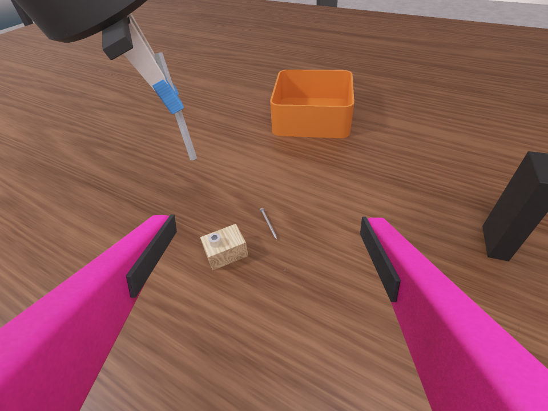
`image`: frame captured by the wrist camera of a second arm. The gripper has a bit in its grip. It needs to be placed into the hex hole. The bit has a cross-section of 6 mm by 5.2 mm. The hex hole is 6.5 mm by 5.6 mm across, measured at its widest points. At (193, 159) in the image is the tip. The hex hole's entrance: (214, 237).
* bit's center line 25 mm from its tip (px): (182, 126)
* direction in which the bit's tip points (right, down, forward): [0.21, 0.87, 0.44]
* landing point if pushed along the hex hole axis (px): (214, 235)
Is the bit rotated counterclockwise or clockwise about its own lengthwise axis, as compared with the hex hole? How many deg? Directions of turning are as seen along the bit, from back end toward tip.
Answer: Can't tell exactly from this view: somewhere between 32.0 degrees clockwise and 17.0 degrees counterclockwise. A closer look or another angle would help.
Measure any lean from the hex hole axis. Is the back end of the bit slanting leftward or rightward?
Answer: It slants leftward.
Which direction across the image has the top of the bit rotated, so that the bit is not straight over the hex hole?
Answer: Left
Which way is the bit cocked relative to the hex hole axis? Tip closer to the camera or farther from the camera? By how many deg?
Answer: 20.4 degrees closer
